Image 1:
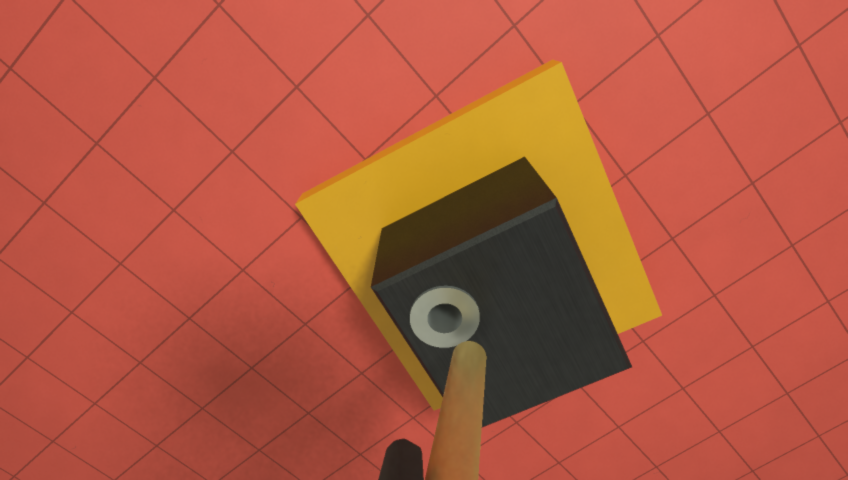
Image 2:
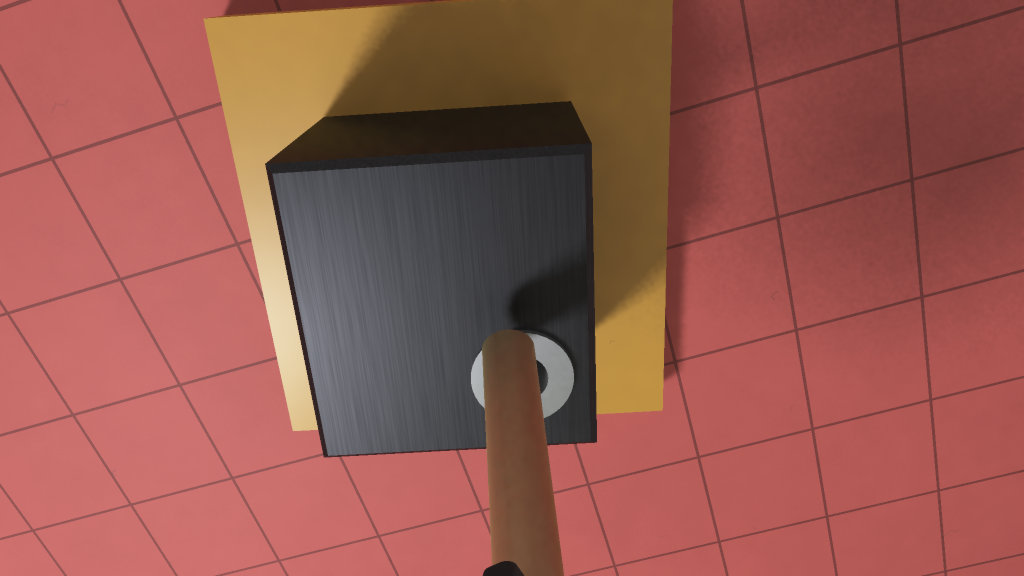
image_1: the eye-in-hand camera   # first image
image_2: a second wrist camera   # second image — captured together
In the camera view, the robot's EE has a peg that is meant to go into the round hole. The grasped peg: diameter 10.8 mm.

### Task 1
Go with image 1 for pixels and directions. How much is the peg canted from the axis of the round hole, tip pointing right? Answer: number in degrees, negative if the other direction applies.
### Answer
7
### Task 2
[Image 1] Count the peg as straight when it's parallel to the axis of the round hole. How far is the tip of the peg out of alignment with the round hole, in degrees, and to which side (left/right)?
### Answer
7 degrees, right
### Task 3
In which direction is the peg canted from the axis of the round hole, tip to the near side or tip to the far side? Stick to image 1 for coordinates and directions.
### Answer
far side
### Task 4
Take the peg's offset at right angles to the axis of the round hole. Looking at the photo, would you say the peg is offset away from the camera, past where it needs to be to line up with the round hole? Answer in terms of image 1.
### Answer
Yes
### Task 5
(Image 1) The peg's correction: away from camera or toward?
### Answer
Toward the camera.
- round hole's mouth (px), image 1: [444, 318]
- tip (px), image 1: [469, 356]
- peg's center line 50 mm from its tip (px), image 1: [455, 452]
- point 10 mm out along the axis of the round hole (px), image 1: [446, 336]
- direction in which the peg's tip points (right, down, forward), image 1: [0.15, -0.20, 0.97]
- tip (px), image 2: [508, 349]
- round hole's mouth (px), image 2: [522, 379]
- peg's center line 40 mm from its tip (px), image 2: [523, 518]
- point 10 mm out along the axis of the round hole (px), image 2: [523, 403]
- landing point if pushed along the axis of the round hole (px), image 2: [508, 331]
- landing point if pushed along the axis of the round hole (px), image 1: [467, 342]
